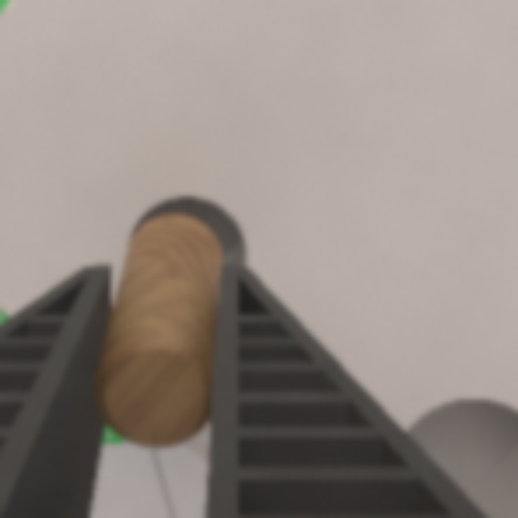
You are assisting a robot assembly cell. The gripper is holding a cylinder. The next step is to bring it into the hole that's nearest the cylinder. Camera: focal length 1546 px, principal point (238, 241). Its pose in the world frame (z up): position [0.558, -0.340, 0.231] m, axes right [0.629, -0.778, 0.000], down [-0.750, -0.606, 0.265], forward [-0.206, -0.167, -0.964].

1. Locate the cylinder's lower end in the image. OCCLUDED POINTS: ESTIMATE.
(174, 258)

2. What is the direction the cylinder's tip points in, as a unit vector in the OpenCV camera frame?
[0.00, -0.27, 0.96]

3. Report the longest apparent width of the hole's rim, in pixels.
119 px

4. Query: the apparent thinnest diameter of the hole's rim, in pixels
114 px

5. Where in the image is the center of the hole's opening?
(187, 254)

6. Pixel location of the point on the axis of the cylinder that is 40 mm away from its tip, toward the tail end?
(158, 375)

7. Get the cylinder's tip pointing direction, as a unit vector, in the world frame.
[0.00, 0.00, -1.00]

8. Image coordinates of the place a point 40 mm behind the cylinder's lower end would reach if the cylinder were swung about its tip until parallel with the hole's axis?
(158, 373)

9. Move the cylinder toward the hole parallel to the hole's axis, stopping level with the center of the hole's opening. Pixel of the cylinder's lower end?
(175, 251)

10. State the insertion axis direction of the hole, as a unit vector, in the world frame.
[0.00, 0.00, -1.00]

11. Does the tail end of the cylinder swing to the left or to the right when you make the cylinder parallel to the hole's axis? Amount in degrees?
0°
